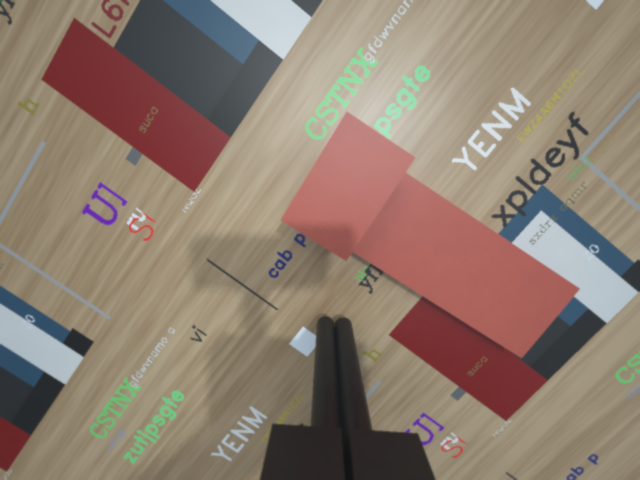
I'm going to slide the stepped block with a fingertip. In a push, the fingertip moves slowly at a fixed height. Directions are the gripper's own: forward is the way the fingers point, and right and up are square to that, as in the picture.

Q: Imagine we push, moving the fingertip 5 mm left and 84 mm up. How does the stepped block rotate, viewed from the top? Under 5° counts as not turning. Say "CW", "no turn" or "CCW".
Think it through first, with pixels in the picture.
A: The push goes from (333, 331) to (335, 183).
In the picture, it goes mostly up.
The center of mass is at (406, 231).
The push's line passes left of the center of mass.
Pushing up, left of the center of mass, turns it clockwise.
Answer: CW

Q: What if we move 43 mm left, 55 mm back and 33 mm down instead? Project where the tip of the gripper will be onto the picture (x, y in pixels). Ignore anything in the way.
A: (225, 465)

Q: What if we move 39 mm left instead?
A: (265, 327)

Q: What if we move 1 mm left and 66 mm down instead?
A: (324, 430)

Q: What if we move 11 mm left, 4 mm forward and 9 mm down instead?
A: (313, 341)
